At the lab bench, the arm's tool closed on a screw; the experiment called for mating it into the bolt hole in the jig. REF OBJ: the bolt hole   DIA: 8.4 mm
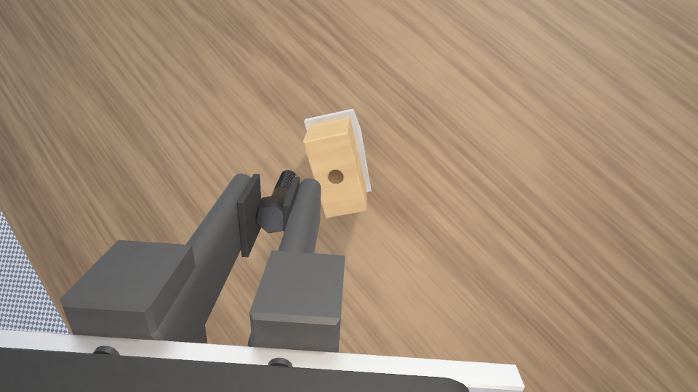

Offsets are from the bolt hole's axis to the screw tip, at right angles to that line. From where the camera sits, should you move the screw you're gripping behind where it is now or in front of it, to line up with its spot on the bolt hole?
Behind
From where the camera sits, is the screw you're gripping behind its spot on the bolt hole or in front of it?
In front
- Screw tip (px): (288, 177)
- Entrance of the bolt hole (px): (335, 177)
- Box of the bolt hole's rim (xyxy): [327, 170, 343, 184]
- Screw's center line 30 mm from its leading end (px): (275, 209)
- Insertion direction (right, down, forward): [0.03, -0.47, 0.88]
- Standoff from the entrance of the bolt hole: 24.4 mm
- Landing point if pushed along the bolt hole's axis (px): (296, 157)
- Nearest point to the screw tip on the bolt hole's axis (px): (332, 199)
